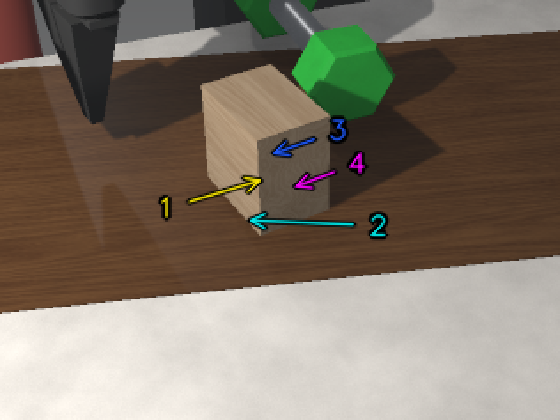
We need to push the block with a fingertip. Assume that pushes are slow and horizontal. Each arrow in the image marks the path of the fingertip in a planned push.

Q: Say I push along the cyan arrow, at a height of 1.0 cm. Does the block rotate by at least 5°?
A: Yes.
